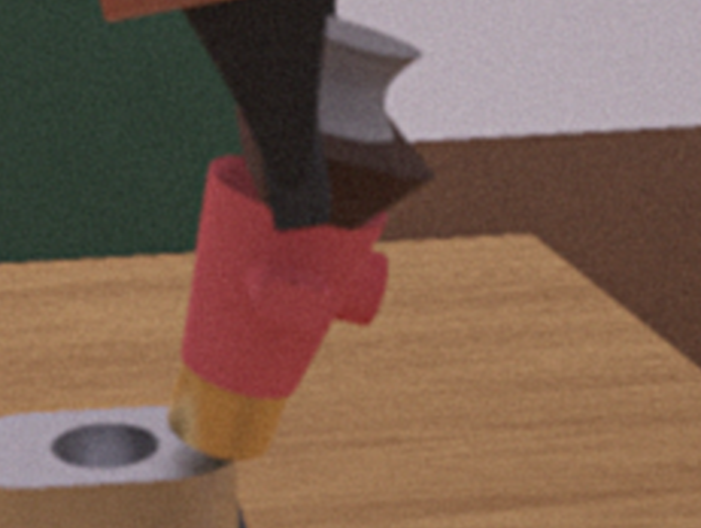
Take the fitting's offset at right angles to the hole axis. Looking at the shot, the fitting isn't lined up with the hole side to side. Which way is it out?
Right
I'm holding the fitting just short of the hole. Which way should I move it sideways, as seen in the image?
Left.
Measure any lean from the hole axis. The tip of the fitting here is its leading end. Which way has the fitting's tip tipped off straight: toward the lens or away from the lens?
Away from the lens, by 3°.
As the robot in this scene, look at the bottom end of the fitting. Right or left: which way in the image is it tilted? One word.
left
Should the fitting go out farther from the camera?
Yes
